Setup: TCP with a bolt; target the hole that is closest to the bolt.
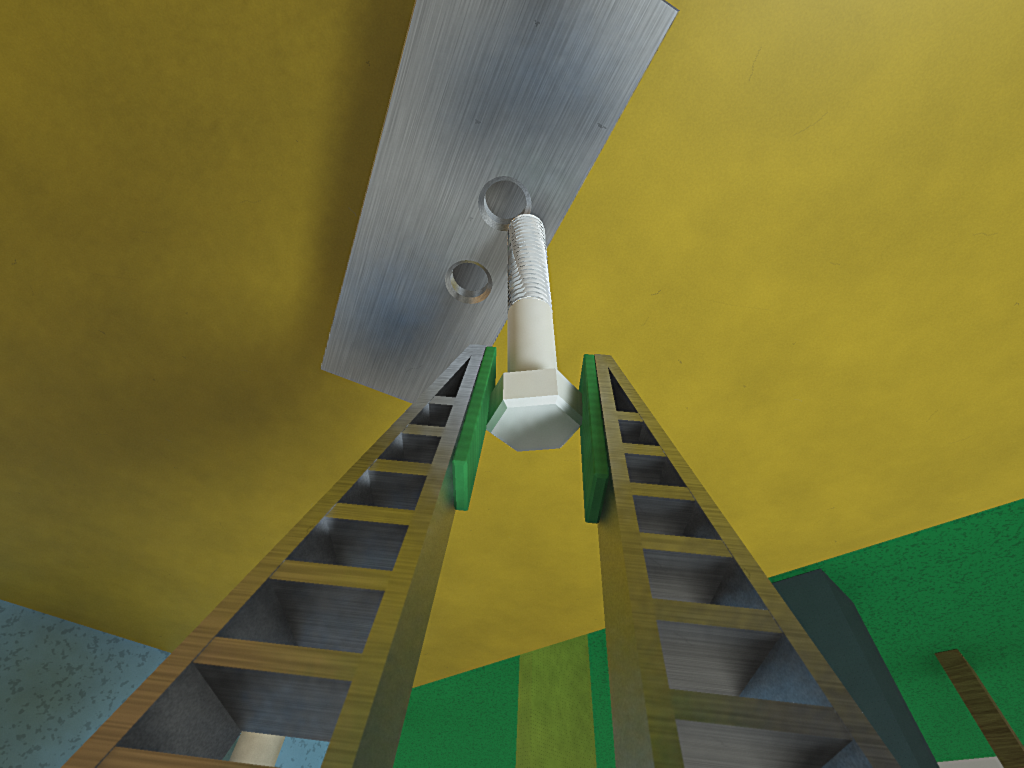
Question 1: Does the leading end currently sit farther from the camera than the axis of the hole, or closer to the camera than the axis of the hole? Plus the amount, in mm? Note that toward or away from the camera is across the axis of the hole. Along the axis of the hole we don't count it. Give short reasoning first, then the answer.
Leading end at (526, 230), hole at (504, 204)
Gap along the axis ≈ 1.2 mm
Pushed straight in, it lands at (526, 228)
Its miss has a component of 20.6 px farther from the camera
Scale that way ≈ 3.21 px/mm
Offset = 20.6 / 3.21 = 6.4 mm
So: 6.4 mm farther
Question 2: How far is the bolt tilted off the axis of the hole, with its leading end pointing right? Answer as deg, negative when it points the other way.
-5
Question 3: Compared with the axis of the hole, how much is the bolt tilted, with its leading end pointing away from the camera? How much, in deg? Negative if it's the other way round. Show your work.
Leading end at (526, 230)
50 mm back along its center line: (531, 339)
If it were straight, that would be at (519, 309)
The difference has a component of 30.1 px farther from the camera
At about 3.57 px/mm, that's 30.1 / 3.57 = 8.4 mm
Its rear end leans asin(8.4 / 50) = 10° that way, so its leading end points closer to the camera
So: -10
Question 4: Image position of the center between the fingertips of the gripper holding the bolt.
(538, 370)
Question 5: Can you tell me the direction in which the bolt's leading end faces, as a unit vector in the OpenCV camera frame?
[-0.01, -0.77, 0.64]
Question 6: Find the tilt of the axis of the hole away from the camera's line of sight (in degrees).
18
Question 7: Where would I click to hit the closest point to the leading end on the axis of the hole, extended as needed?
(504, 205)
